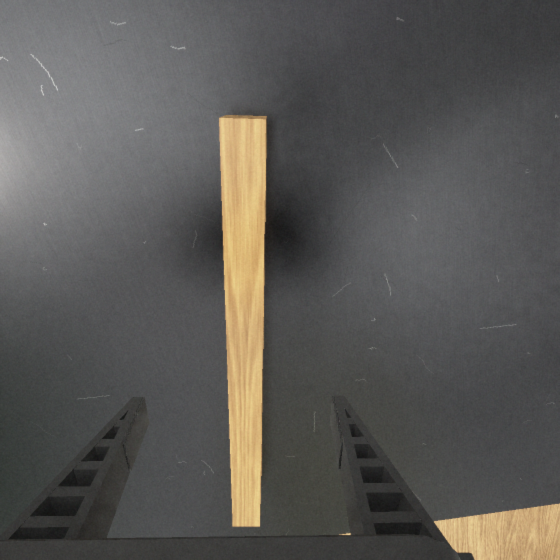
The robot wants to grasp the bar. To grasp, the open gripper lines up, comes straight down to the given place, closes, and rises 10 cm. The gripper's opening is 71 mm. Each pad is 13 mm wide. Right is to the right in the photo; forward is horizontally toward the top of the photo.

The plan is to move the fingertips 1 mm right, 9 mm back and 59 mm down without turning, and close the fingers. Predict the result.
It's held firmly, and lifts cleanly.

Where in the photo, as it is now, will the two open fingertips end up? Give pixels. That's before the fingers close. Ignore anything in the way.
(184, 340) and (317, 340)

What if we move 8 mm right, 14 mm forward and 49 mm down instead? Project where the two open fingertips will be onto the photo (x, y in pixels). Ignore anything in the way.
(189, 314) and (334, 313)

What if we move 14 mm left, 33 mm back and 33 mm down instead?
(149, 411) and (291, 410)

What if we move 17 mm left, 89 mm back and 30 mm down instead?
(155, 491) and (283, 489)

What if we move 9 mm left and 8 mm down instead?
(129, 396) and (305, 394)
